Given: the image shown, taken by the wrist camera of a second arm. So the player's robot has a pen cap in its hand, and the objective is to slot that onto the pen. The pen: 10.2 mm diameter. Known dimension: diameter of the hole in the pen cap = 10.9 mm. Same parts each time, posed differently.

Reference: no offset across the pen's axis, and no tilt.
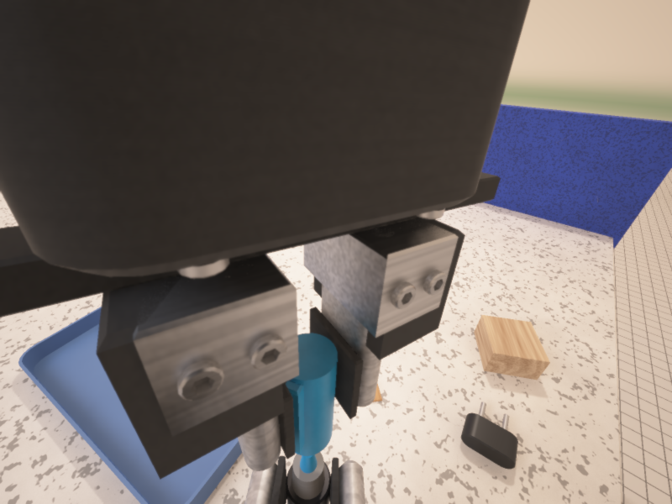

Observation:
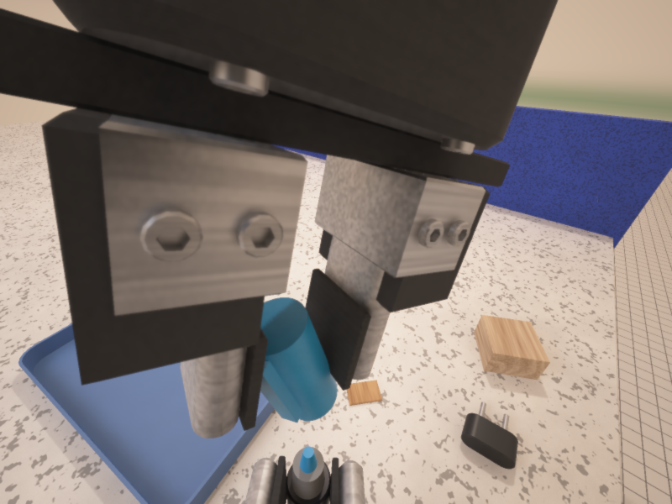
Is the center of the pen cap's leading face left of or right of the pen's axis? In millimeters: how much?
right, 1 mm
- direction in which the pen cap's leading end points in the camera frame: [0.20, 0.76, 0.62]

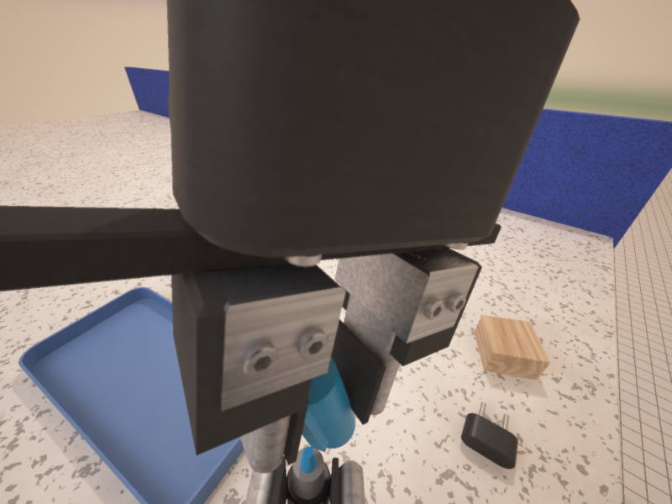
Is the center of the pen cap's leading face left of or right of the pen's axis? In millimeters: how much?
right, 7 mm
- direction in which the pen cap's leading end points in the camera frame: [0.20, 0.76, 0.62]

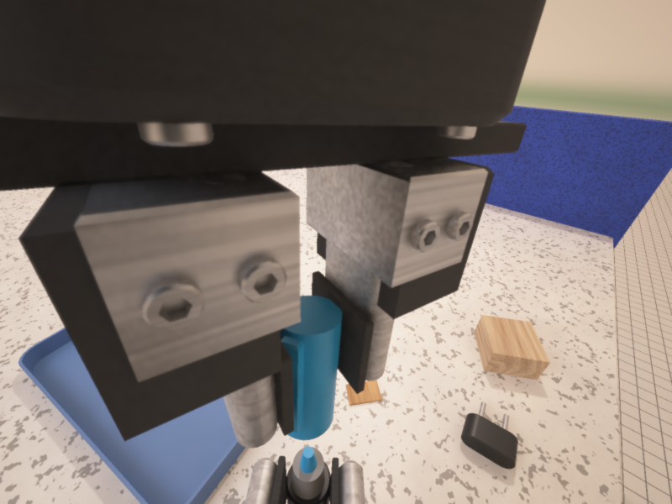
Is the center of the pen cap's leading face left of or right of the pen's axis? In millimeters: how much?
0 mm
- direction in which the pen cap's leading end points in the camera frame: [-0.06, 0.92, 0.39]

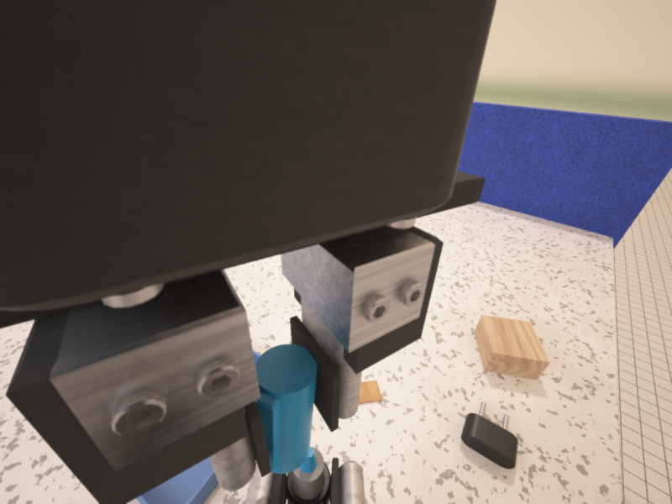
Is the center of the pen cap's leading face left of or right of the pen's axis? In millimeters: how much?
left, 6 mm
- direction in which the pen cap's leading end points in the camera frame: [-0.10, 0.89, 0.45]

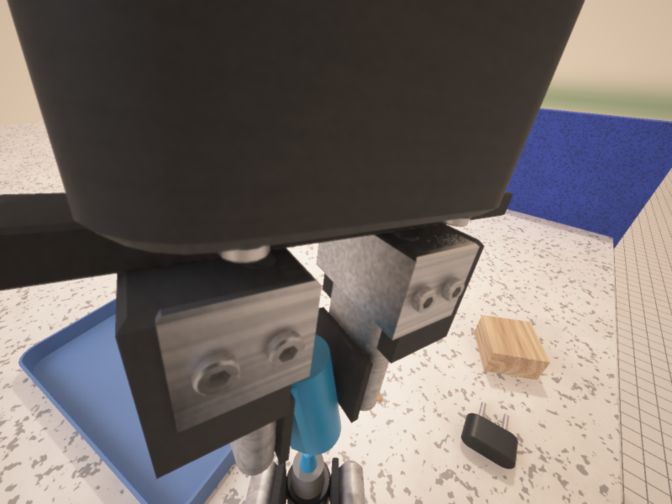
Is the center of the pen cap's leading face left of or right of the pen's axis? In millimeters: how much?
right, 2 mm
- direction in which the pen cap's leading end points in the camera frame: [0.10, 0.86, 0.50]
